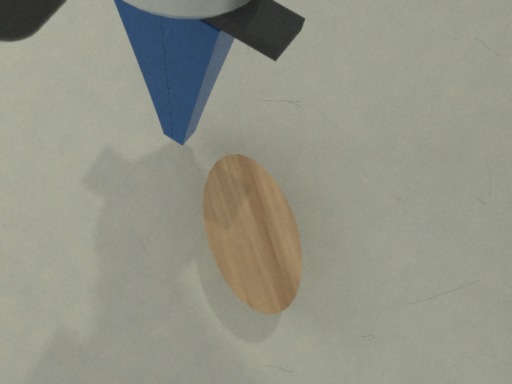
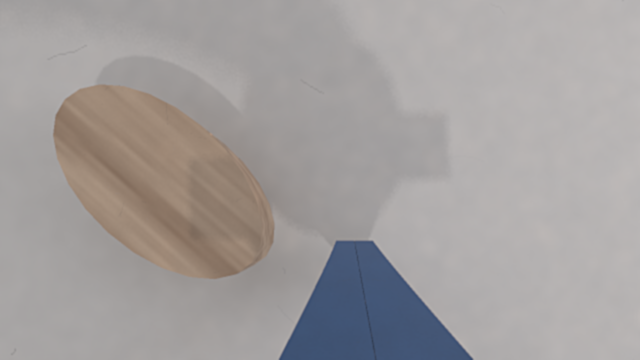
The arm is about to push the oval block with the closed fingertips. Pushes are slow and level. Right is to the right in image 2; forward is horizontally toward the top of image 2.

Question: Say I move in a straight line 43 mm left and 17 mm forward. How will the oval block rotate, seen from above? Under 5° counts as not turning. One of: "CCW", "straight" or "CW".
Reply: straight

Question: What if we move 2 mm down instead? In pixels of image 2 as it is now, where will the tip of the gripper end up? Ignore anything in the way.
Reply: [353, 254]

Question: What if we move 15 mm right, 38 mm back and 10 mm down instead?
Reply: [389, 344]
